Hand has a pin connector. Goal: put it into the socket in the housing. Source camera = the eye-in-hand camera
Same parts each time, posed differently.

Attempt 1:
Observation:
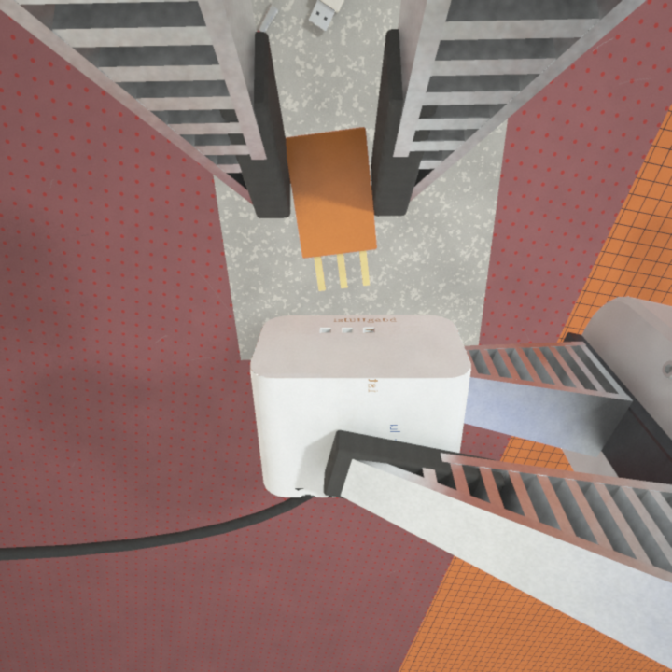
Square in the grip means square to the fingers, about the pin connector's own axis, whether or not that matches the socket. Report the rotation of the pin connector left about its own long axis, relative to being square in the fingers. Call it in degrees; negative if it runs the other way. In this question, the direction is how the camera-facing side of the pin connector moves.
0

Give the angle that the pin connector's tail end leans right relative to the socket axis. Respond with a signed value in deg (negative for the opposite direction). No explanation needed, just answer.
-6

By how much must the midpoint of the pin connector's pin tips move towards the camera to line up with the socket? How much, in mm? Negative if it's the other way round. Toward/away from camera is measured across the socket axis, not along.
2.3

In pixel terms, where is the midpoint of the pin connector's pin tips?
(344, 287)

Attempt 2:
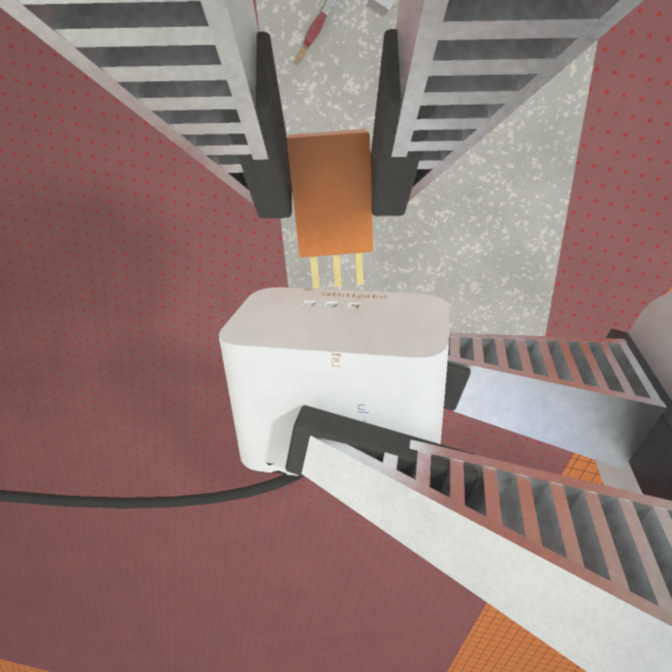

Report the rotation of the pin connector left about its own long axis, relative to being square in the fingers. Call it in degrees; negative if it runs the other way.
-3

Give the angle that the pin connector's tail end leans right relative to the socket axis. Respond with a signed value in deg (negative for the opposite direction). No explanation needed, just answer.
-1

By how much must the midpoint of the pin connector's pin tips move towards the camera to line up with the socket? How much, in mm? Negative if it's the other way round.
6.3

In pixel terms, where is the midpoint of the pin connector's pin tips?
(338, 285)

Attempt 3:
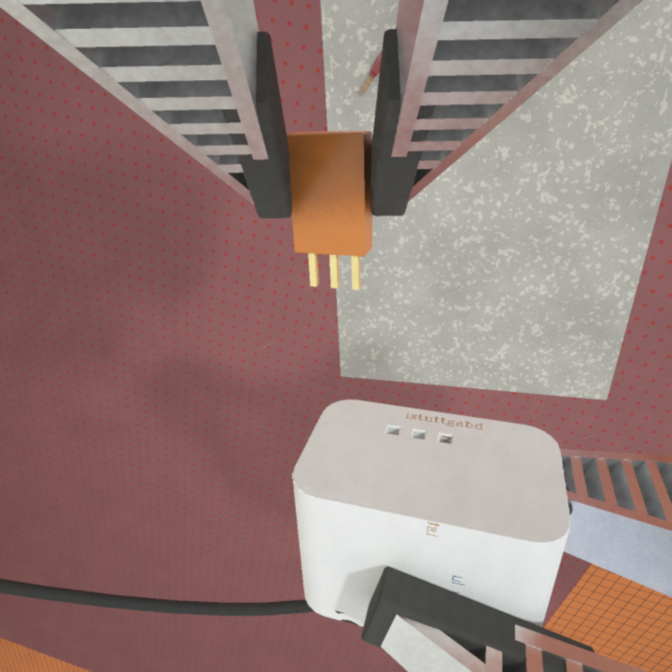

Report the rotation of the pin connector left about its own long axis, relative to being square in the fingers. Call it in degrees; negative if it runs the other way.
19

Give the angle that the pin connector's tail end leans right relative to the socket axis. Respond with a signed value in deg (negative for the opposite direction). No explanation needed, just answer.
-1

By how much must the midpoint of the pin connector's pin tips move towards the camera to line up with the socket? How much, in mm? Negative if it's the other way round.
29.2

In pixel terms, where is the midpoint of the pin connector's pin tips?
(335, 286)

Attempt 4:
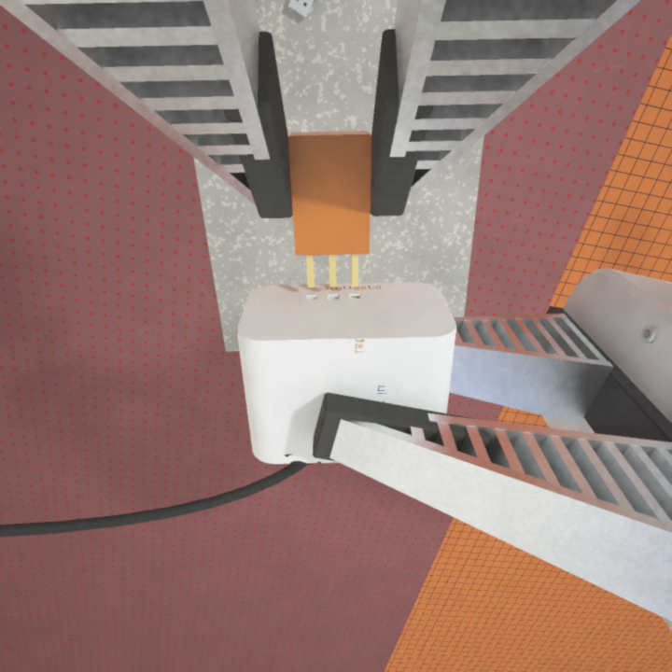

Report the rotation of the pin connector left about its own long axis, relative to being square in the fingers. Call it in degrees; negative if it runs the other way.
0

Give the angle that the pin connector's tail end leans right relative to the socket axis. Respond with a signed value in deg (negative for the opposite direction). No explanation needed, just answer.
0

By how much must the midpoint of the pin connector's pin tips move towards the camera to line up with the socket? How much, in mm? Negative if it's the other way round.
0.0

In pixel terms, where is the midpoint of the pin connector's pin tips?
(333, 285)

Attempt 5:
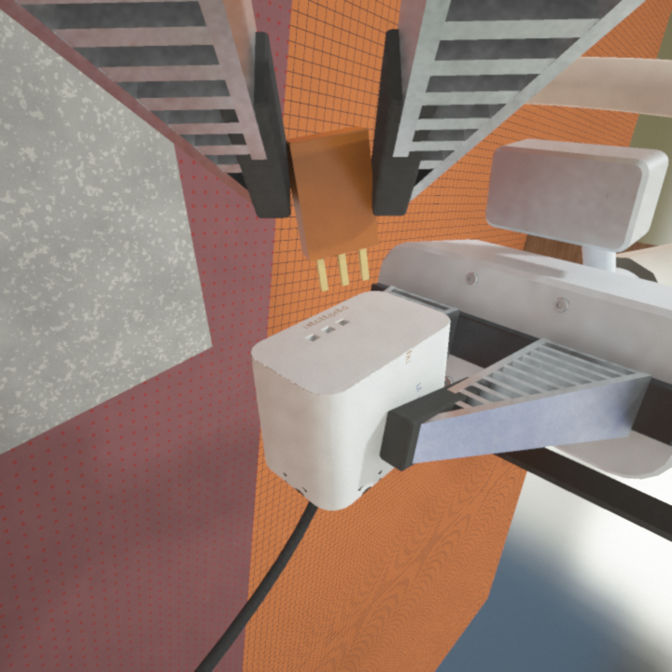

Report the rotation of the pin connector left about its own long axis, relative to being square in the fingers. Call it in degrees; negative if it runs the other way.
-18

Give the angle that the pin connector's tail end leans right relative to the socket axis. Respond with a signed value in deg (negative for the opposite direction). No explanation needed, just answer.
-6

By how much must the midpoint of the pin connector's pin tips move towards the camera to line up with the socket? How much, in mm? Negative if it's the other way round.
1.7

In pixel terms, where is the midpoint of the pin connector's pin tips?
(345, 284)
